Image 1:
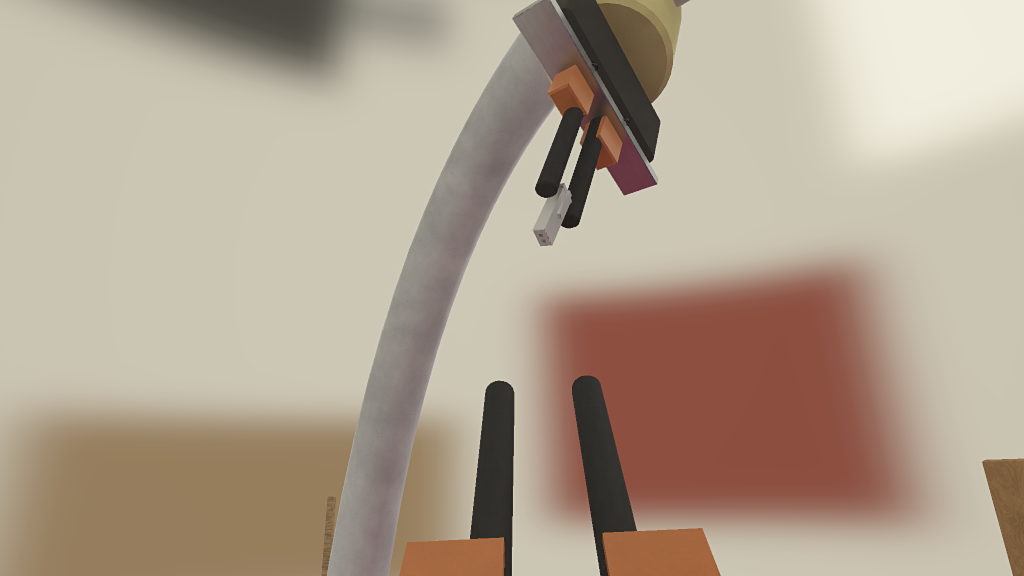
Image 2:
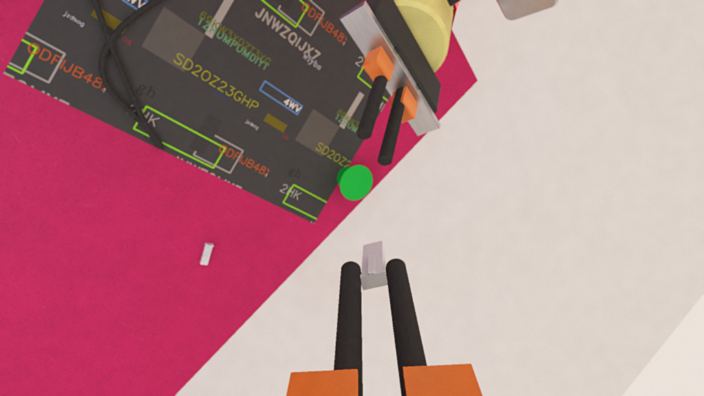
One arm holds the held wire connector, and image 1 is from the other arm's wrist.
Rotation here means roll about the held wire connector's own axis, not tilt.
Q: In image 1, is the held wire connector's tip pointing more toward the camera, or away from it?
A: Toward
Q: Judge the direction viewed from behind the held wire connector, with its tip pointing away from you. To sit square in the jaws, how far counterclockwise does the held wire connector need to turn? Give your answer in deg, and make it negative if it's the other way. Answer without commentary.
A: -11.6
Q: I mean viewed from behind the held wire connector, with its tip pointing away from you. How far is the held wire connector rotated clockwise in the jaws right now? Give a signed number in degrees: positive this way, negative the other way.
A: -11.6
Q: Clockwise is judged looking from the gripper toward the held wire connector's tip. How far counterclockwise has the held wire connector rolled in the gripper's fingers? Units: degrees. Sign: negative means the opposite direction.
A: 11.6
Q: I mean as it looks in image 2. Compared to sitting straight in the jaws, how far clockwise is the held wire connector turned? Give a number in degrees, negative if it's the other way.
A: -11.6
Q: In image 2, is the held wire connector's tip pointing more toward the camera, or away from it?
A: Away
